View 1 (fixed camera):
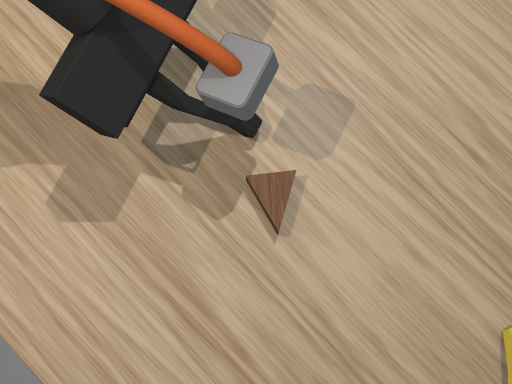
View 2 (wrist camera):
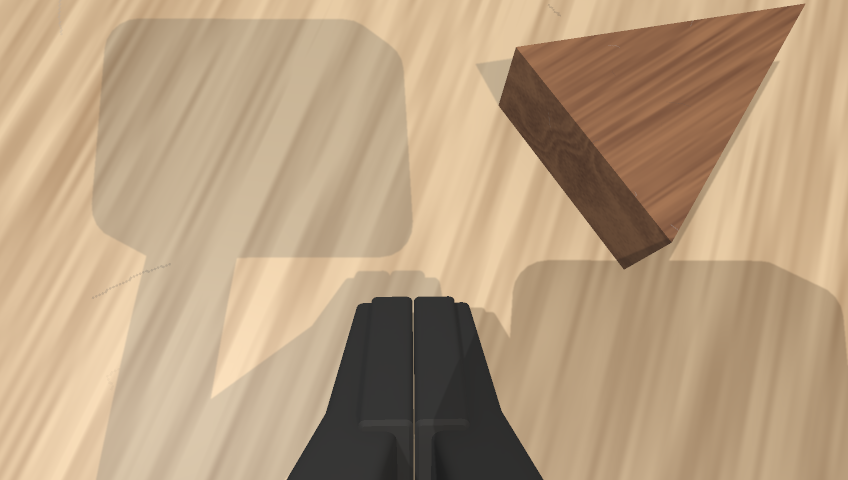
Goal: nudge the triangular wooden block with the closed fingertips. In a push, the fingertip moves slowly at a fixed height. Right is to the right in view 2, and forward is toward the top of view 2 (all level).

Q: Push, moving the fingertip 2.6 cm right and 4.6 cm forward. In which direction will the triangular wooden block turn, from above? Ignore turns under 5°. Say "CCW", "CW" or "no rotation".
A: CW

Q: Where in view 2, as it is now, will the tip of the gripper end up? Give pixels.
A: [549, 87]

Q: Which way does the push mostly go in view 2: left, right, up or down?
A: up
